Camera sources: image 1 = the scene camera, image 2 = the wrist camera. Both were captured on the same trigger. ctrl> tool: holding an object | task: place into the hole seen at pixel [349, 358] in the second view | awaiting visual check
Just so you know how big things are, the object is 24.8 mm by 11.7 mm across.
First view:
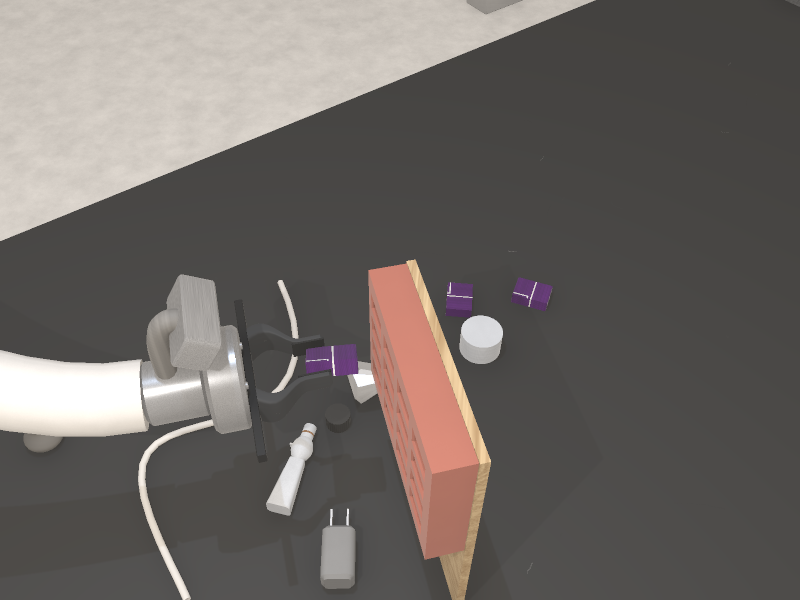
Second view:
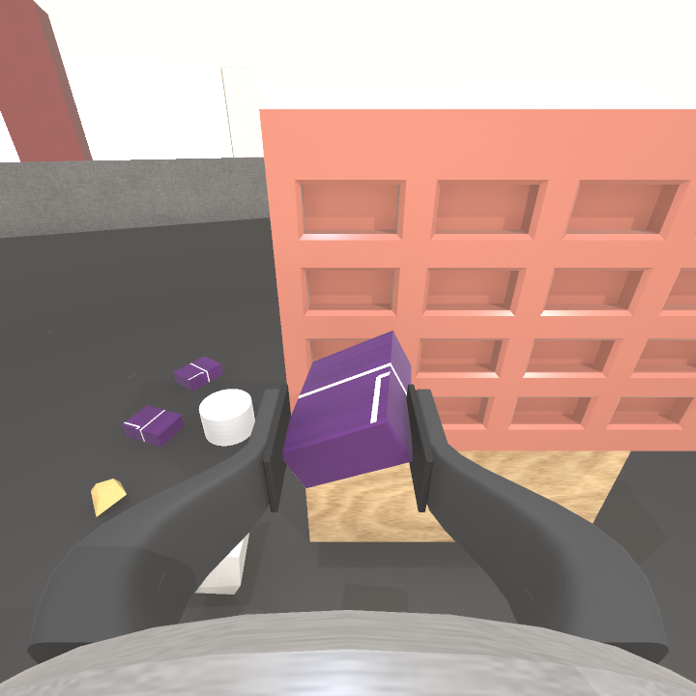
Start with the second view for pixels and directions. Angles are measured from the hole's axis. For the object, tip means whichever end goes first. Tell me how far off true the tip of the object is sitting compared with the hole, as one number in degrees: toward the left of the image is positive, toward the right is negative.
-8°
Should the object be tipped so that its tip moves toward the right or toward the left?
Its tip should move toward the left.
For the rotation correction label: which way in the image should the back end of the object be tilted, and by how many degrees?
Right, 8°
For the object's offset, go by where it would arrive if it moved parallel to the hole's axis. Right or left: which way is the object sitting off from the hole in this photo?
right
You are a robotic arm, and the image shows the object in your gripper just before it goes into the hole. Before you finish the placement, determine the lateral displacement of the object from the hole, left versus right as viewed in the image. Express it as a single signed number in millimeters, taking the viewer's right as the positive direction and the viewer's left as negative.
+3 mm
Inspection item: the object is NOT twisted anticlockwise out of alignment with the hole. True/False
False
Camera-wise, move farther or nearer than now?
Farther
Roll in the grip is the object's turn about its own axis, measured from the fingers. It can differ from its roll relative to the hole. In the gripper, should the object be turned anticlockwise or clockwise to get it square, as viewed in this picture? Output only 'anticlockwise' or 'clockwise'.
clockwise
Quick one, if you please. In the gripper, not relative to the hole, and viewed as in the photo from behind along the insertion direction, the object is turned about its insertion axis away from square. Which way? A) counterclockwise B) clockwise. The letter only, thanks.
A
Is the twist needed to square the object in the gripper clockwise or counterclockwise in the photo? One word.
clockwise
